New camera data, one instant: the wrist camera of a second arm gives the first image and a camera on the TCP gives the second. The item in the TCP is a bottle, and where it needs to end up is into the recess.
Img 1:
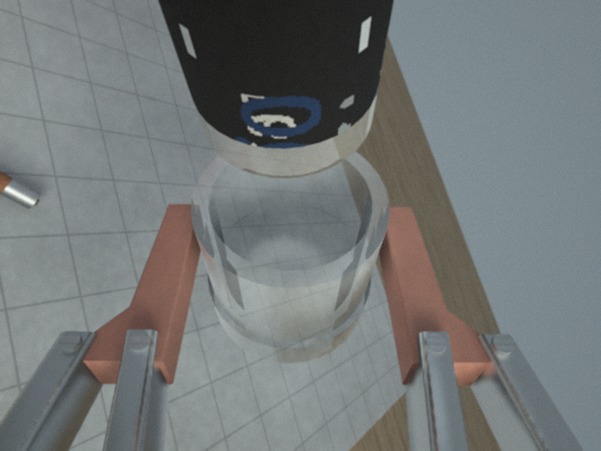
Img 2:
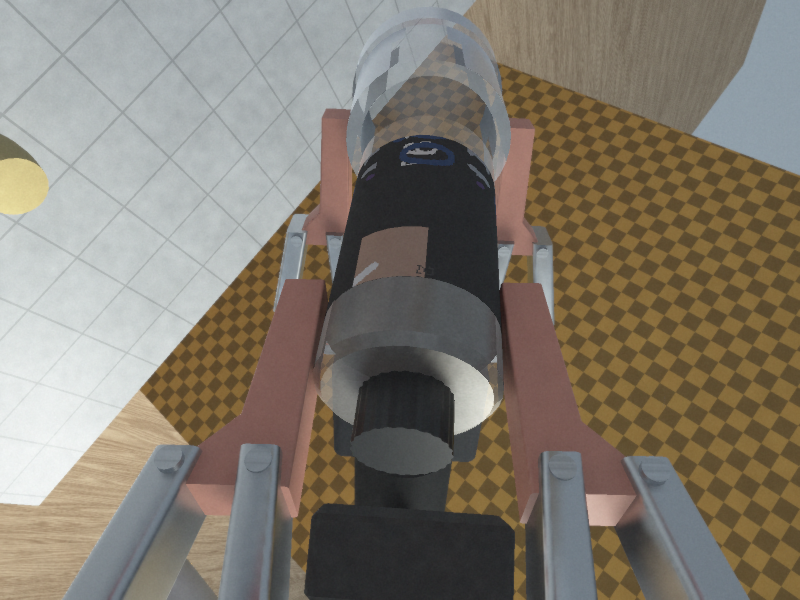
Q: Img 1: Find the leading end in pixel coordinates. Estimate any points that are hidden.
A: [287, 114]
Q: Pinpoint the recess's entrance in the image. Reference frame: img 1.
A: [290, 199]
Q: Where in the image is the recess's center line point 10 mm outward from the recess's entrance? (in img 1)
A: [291, 174]
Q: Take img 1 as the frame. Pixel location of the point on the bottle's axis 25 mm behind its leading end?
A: [279, 15]
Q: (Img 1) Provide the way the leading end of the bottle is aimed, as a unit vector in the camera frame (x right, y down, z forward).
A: [0.03, 0.48, 0.88]
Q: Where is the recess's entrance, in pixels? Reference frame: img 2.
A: [428, 144]
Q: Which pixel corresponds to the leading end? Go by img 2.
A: [426, 172]
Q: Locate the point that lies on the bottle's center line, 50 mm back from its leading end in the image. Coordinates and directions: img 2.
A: [415, 297]
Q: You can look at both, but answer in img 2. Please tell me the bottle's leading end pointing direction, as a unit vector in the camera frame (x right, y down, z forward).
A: [0.09, -0.75, 0.66]
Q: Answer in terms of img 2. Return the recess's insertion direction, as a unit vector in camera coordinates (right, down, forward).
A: [0.03, -0.67, 0.75]
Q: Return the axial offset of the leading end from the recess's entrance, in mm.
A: 27 mm
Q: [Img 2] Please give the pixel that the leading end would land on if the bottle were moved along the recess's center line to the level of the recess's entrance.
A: [425, 133]
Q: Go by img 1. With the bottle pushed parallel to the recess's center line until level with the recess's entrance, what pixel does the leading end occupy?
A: [287, 188]
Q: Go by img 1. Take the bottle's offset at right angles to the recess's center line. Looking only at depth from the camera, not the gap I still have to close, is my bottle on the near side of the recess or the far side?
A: It's on the far side.
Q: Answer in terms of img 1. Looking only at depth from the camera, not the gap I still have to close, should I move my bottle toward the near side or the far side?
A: Toward the near side.
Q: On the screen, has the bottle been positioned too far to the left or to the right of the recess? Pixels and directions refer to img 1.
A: It has been positioned too far to the left.
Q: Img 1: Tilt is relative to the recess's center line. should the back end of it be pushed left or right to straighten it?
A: right
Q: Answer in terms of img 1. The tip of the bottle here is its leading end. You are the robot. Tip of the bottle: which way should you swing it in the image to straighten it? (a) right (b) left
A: b
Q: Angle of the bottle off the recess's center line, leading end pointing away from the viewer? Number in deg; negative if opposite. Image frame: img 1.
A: 7
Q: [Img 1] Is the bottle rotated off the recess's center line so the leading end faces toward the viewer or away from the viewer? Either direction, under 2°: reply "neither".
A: away
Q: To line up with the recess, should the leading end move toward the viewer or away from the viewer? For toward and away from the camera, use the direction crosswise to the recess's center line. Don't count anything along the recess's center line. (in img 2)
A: away
